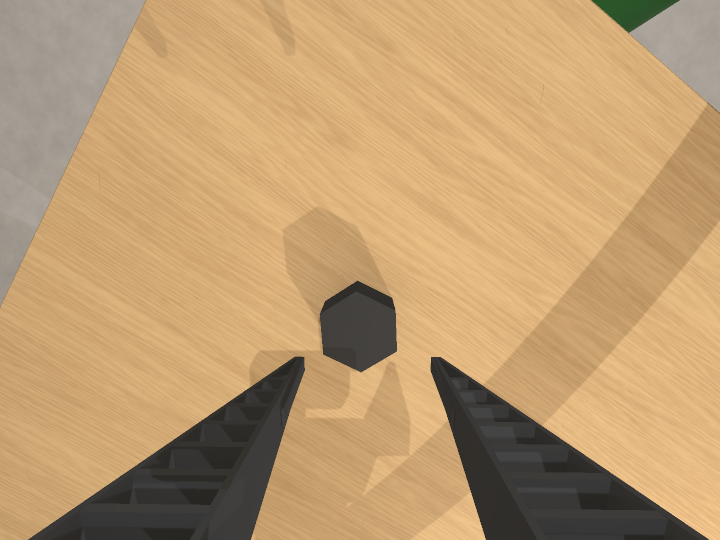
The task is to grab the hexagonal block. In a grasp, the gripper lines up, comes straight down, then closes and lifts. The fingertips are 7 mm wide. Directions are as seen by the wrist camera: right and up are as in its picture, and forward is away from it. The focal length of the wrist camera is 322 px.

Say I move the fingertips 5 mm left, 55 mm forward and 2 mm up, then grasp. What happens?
It's held firmly, and lifts cleanly.

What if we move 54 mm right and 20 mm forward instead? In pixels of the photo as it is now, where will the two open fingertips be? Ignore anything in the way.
(417, 352) and (528, 352)

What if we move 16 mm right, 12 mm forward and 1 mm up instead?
(341, 354) and (458, 354)

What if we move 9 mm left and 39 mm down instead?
(283, 450) and (409, 451)

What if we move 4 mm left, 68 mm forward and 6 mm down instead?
(316, 343) and (401, 343)

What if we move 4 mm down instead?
(304, 371) and (430, 371)

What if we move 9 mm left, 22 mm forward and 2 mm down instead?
(295, 355) and (404, 355)

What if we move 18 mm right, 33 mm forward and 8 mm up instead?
(348, 331) and (450, 332)

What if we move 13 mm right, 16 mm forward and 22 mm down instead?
(336, 399) and (449, 399)
